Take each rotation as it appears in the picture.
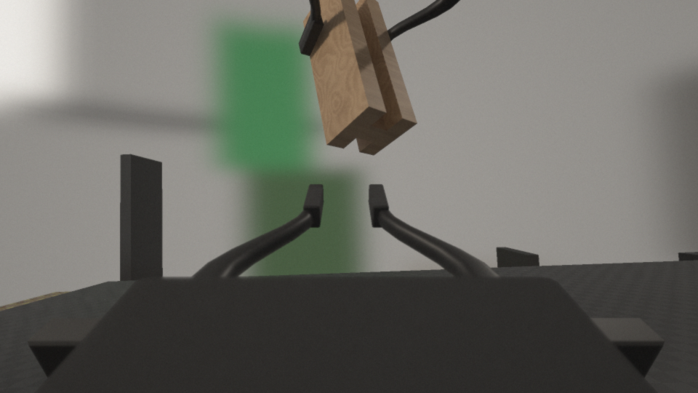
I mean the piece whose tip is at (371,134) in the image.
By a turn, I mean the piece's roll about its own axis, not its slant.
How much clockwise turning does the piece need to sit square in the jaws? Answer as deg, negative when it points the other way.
-10
